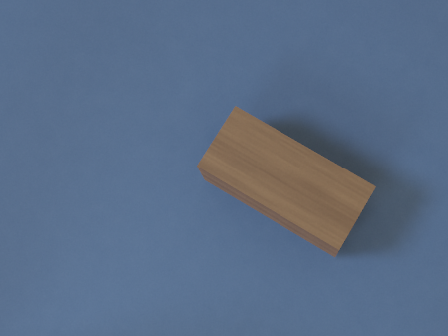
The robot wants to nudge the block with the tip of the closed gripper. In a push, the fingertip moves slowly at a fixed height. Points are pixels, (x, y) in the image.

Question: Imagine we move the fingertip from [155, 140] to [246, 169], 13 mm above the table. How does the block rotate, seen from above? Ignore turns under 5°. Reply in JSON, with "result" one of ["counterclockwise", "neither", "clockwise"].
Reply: {"result": "neither"}
